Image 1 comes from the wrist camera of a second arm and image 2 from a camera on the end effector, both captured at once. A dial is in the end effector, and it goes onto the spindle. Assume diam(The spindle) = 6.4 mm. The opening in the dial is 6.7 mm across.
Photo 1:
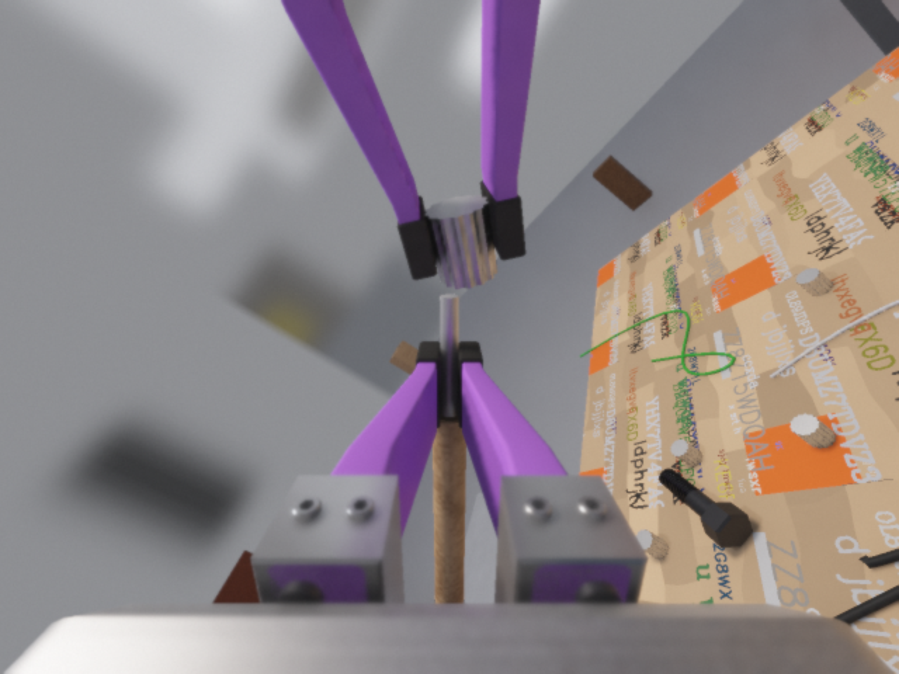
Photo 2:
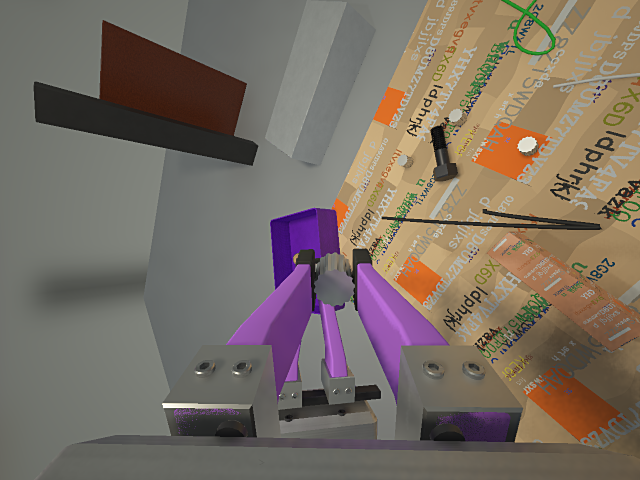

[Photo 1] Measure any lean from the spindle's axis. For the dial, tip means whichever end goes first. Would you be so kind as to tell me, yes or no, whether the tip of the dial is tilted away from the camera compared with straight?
Yes

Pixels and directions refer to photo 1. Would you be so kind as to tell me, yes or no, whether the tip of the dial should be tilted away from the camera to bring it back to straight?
No

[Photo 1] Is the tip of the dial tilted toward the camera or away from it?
away

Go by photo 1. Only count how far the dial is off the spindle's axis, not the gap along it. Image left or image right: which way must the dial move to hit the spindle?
Image left

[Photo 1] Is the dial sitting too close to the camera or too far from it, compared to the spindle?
Too far

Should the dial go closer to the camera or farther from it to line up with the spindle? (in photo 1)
Closer

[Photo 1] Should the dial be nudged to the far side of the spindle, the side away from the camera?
No

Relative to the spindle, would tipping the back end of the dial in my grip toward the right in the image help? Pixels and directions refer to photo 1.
Yes

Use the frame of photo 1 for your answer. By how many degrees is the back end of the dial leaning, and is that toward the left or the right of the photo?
11°, toward the left.
